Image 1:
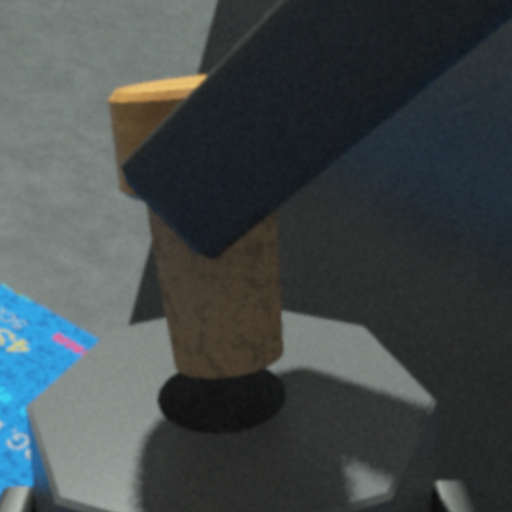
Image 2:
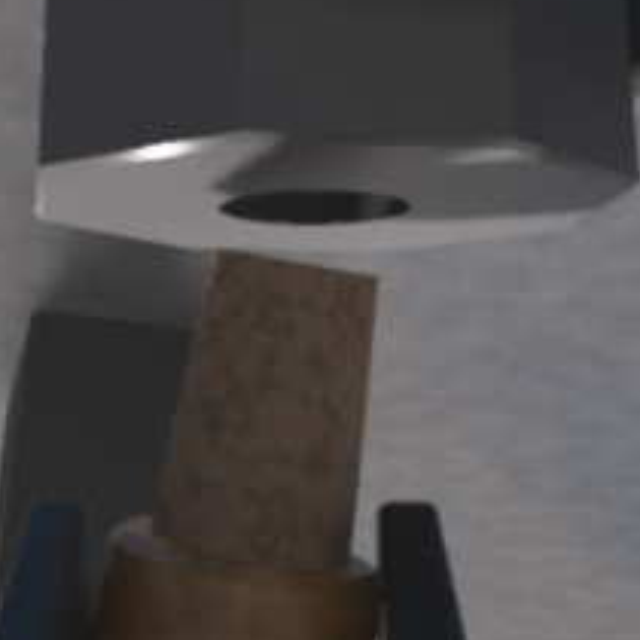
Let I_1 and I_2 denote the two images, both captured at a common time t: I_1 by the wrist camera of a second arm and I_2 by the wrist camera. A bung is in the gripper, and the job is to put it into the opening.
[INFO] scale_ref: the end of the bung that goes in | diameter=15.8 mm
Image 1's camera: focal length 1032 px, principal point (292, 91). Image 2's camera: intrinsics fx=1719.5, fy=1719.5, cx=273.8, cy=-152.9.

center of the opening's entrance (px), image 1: (222, 394)
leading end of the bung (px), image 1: (229, 357)
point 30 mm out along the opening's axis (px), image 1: (215, 173)
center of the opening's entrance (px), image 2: (314, 208)
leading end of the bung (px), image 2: (296, 261)
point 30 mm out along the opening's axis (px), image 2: (319, 598)
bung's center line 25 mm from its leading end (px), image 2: (243, 581)
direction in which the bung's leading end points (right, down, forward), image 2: [0.17, -0.96, 0.23]
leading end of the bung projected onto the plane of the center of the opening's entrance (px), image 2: (296, 207)
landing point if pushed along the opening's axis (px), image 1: (230, 388)
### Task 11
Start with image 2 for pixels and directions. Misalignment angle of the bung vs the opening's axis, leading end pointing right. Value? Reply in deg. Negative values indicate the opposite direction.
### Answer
10
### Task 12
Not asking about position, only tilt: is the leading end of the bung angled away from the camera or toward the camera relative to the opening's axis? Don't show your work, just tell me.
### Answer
toward
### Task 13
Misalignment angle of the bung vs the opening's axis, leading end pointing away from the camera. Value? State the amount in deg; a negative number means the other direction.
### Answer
-8
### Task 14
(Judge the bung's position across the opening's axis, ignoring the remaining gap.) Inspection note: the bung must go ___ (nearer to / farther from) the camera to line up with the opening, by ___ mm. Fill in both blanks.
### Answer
Farther from, 0.6 mm
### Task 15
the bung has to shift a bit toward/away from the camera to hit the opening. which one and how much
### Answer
away, 0.6 mm
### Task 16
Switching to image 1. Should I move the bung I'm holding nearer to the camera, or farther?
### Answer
I should move it nearer.
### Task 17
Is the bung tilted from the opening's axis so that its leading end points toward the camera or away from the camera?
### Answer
toward
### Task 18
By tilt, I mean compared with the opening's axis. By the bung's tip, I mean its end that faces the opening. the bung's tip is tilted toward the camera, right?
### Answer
yes
